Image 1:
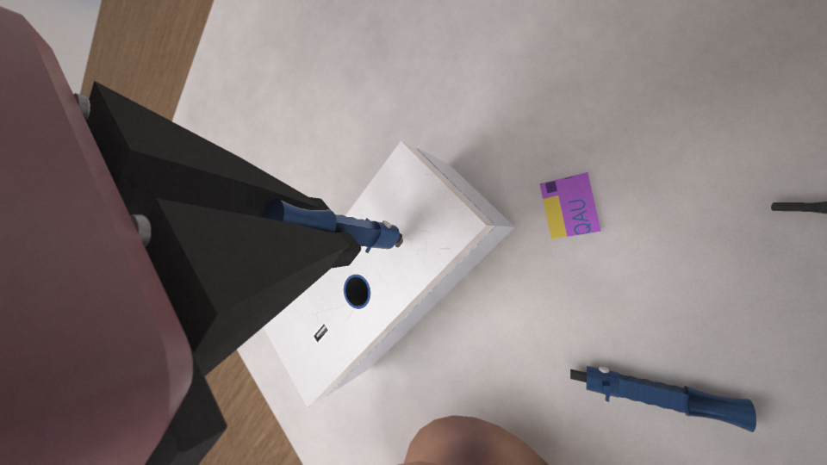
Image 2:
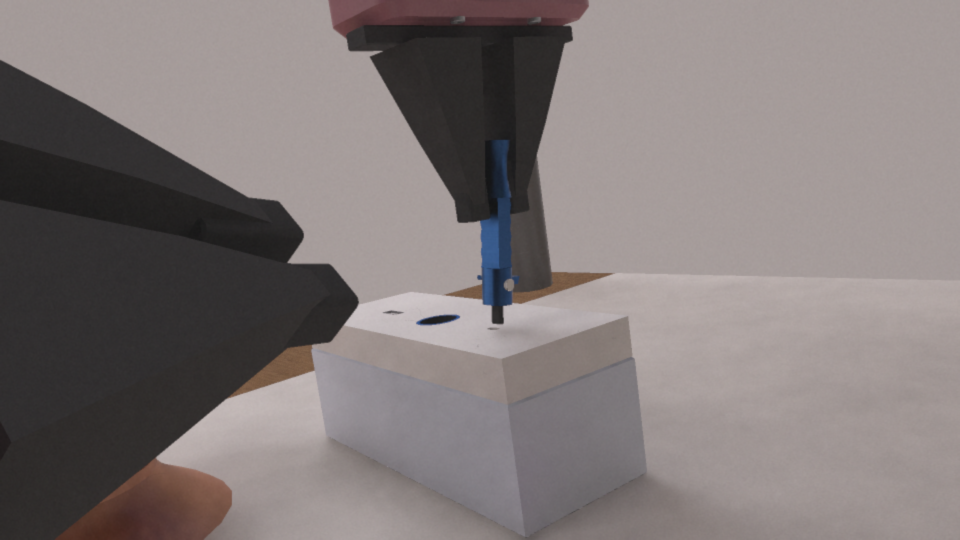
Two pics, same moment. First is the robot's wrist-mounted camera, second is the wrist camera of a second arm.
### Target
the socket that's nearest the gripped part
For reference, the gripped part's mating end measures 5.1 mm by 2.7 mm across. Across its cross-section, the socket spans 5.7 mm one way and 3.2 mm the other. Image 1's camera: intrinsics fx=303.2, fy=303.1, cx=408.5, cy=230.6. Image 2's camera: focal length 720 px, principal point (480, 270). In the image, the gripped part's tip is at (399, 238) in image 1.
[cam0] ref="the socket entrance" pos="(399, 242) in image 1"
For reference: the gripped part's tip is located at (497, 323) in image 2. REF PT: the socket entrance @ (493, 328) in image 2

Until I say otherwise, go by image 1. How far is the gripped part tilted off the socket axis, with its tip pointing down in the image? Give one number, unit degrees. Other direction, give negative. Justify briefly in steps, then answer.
Tip at (399, 238)
50 mm back along its center line: (317, 225)
If it were straight, that would be at (322, 241)
The difference has a component of 15.5 px up in the image
At about 2.91 px/mm, that's 15.5 / 2.91 = 5.3 mm
Its back end leans asin(5.3 / 50) = 6° that way, so its tip points down in the image
Final answer: 6
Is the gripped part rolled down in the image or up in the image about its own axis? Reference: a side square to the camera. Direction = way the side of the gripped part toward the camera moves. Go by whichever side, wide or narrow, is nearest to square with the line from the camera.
Down
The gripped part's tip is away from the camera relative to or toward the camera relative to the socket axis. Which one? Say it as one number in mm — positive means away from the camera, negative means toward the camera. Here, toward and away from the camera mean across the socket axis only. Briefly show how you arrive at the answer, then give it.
Image 1: tip at (399, 238), socket at (399, 242)
Image 2: tip at (497, 323), socket at (493, 328)
Let g be the gap along the axis, d the offset away from image 1's camera, and s the offset downward in image 1
s ≈ -2.1 mm
In image 1 it looks -0.1 mm out along the axis: 0.53 g + 0.85 d + 0.01 s = -0.1
In image 2 it looks 1.6 mm out along the axis: 0.98 g + 0.22 d + 0.02 s = 1.6
Solving: g = 2.0 mm, d = -1.3 mm
Final answer: -1.3
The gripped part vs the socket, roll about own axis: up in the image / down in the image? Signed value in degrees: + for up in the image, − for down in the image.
10
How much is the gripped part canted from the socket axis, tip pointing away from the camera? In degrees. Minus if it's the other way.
-3
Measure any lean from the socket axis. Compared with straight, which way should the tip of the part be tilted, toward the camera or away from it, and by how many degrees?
Away from the camera, 3°
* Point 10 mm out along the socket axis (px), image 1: (387, 243)
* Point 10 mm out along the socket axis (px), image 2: (489, 302)
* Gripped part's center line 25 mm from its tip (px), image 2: (496, 256)
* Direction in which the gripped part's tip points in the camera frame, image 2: [0.02, 0.99, 0.10]
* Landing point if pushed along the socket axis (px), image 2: (498, 328)
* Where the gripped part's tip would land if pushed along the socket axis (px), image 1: (401, 238)
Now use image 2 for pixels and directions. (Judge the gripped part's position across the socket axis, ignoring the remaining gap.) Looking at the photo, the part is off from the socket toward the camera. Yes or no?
Yes
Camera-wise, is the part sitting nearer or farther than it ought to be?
nearer
